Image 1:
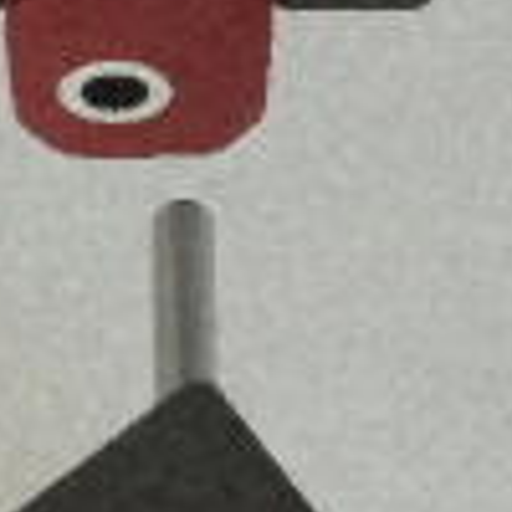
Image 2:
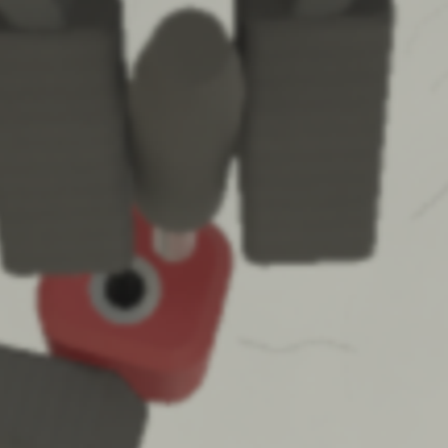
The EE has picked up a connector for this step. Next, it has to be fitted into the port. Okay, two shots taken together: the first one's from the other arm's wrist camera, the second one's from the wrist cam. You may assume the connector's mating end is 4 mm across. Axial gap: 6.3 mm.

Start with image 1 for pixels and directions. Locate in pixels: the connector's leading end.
(182, 210)
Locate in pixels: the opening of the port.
(114, 92)
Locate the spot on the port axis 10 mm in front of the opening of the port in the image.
(115, 233)
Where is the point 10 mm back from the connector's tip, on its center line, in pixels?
(185, 354)
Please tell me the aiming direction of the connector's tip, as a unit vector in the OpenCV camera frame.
[0.00, -0.92, 0.39]
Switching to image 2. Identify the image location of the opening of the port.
(124, 288)
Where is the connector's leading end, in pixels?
(174, 242)
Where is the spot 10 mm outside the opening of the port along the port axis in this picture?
(123, 263)
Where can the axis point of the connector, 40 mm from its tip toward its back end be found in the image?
(186, 93)
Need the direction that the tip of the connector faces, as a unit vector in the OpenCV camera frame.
[-0.02, 0.03, 1.00]
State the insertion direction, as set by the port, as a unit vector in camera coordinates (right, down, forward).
[-0.02, 0.03, 1.00]
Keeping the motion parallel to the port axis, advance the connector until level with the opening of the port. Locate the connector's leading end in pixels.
(172, 258)
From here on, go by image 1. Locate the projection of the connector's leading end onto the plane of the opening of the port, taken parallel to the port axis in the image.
(181, 123)
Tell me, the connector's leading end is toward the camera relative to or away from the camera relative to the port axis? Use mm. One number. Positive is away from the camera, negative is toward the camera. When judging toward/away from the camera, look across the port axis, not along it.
3.9
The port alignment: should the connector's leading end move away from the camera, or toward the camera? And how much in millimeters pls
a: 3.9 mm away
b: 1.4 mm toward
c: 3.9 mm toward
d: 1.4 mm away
c
